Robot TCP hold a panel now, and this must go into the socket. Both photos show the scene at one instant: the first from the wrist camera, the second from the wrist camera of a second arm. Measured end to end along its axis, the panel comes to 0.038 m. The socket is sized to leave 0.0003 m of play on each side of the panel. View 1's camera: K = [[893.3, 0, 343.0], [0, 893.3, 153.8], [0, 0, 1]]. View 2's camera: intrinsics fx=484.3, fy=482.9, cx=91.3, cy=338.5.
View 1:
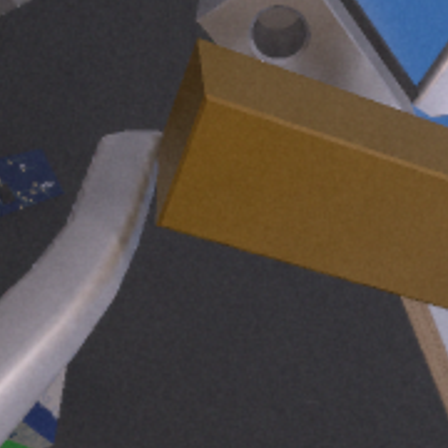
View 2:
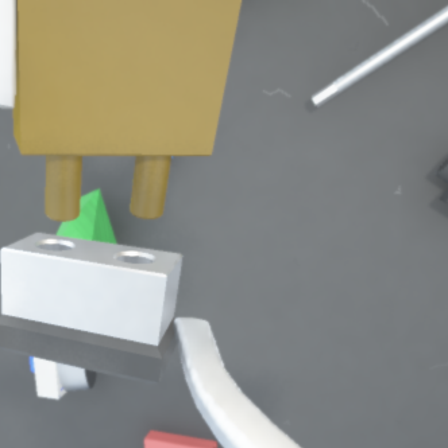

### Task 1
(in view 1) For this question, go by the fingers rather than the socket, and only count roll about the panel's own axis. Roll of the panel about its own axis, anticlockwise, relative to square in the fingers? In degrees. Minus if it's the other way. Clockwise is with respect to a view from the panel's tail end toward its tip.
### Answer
-22.2
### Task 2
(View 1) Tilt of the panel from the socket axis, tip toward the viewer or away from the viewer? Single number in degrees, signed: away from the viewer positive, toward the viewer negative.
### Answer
6.7
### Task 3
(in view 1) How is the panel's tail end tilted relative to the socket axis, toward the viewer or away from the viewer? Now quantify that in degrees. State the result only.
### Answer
toward, 6.7°
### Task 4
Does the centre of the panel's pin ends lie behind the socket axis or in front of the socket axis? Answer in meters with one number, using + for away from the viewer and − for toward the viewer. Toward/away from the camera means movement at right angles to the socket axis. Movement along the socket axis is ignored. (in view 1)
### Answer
0.000
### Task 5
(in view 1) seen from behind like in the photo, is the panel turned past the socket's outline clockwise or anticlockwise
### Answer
anticlockwise
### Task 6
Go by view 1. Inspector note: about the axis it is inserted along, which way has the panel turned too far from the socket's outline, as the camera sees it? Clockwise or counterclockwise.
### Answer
counterclockwise
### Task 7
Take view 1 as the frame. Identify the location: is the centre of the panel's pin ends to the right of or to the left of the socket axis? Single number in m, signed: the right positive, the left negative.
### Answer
-0.003
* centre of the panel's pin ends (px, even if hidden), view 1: x=299, y=105
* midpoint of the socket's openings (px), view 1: x=314, y=82
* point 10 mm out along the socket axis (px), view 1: x=319, y=110
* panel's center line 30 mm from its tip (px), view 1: x=336, y=184
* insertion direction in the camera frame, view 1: [-0.09, -0.46, 0.88]
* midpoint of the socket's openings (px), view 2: x=93, y=251
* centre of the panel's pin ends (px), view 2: x=105, y=215
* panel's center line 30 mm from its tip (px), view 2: x=118, y=48
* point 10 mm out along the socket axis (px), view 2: x=97, y=202
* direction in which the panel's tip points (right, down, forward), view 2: [-0.06, 0.82, 0.57]
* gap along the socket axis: 0.007 m
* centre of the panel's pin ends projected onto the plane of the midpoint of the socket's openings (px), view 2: x=102, y=249
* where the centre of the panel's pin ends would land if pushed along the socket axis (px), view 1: x=296, y=85
